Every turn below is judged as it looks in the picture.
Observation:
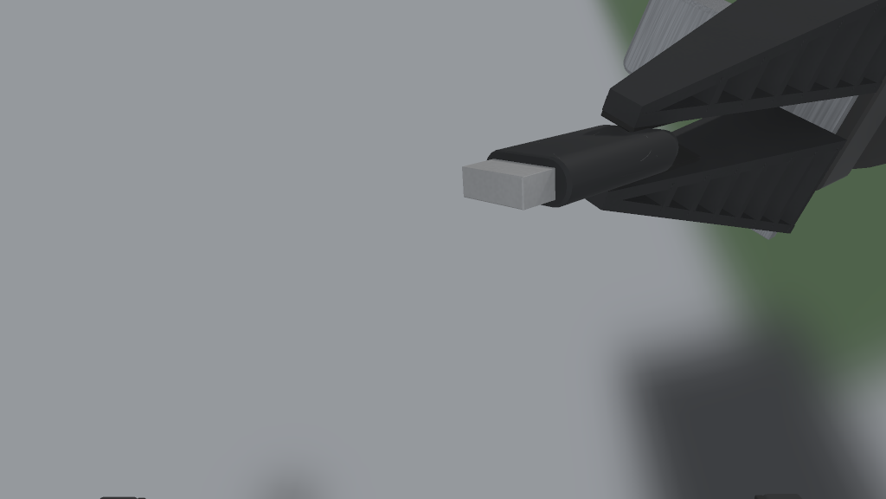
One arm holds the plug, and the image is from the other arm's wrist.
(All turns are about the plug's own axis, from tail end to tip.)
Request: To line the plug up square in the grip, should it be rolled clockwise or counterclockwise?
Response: Clockwise
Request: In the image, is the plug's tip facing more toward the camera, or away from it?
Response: Toward
